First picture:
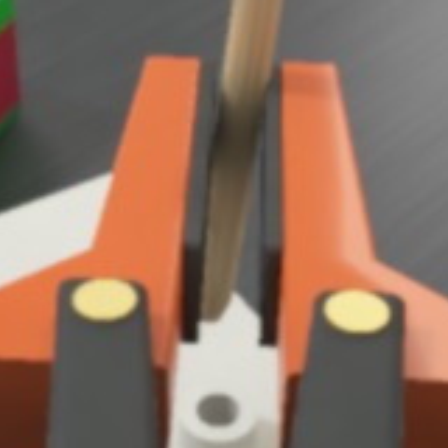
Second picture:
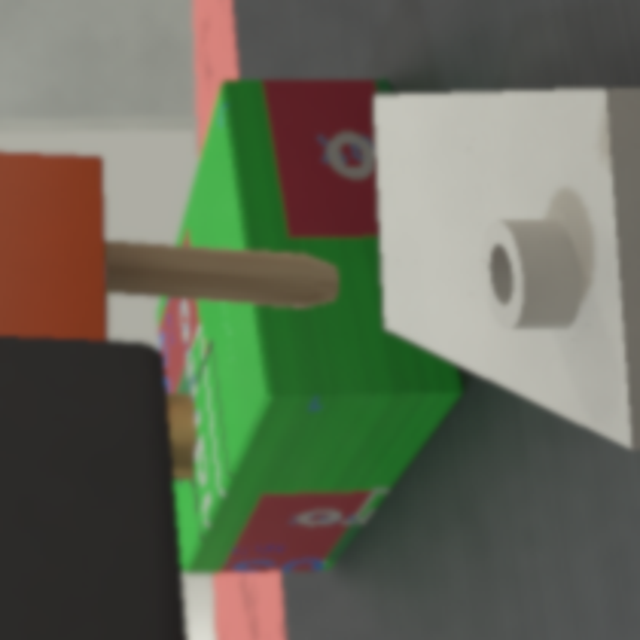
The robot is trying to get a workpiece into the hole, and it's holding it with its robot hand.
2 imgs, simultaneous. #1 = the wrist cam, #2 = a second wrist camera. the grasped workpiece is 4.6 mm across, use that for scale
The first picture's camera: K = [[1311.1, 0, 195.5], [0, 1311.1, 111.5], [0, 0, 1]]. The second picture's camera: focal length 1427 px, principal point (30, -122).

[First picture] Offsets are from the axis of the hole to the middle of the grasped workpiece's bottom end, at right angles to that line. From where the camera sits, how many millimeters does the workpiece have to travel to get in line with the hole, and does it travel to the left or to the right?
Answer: 1.5 mm, to the right
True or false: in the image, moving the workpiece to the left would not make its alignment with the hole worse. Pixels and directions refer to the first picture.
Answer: False
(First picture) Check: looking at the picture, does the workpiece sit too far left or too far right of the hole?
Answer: Too far left
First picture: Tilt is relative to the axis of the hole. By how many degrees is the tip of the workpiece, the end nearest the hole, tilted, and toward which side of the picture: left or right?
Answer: 5.3° to the left
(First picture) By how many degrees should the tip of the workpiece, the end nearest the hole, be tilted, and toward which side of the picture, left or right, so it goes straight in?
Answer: 5.3° to the right
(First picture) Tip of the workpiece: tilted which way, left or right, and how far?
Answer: 5.3° to the left
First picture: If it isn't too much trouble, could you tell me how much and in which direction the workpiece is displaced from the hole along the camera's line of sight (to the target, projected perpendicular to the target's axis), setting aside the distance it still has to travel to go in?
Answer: 0.9 mm away from the camera
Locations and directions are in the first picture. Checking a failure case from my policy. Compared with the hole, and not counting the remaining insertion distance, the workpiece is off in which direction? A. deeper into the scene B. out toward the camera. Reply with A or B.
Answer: A
